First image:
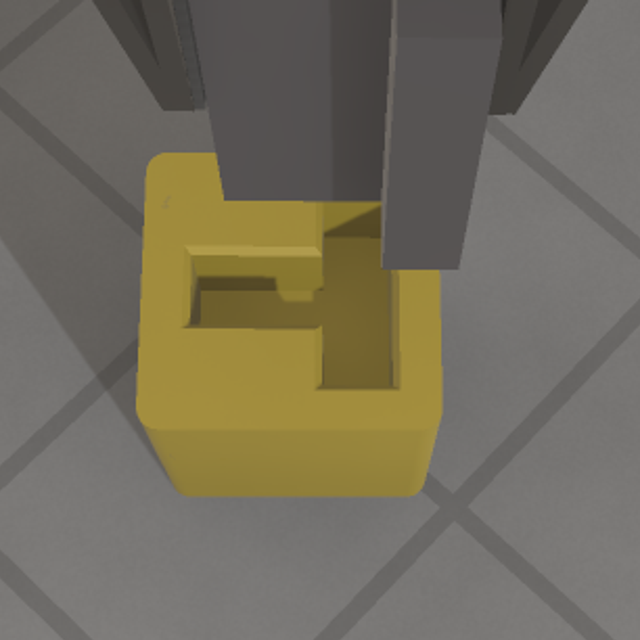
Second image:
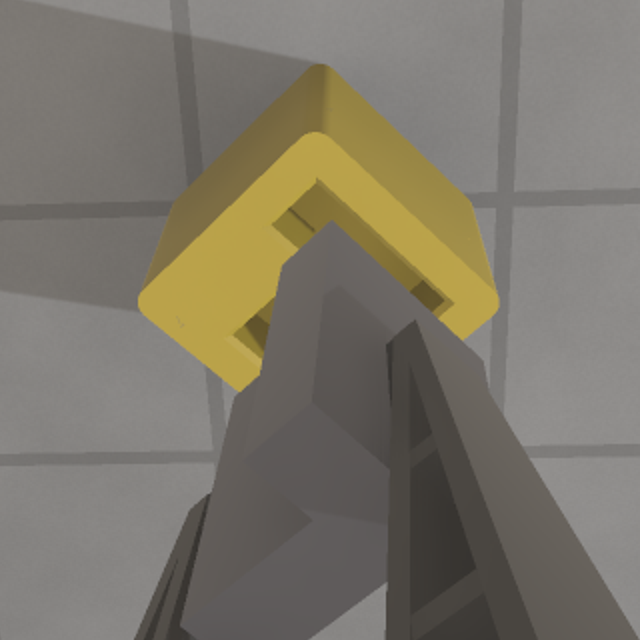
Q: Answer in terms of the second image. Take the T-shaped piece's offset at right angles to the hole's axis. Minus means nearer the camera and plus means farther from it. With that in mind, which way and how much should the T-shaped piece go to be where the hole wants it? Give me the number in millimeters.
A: +7 mm
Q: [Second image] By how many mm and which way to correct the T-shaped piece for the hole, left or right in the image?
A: 2 mm left
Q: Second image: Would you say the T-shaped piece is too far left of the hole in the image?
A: No
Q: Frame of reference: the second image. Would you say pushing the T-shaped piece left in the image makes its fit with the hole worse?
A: No
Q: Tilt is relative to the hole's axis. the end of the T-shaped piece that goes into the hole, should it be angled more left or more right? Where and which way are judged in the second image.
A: left
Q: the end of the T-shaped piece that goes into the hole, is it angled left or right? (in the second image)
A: right
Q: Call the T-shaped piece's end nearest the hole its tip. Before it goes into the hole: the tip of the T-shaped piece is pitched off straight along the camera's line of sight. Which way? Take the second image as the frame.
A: Away from the lens
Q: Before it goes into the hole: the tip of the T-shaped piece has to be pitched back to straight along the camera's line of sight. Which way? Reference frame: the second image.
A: Toward the lens
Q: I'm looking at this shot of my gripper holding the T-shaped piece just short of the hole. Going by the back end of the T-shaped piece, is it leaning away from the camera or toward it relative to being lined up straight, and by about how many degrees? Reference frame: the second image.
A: Toward the camera, 2°
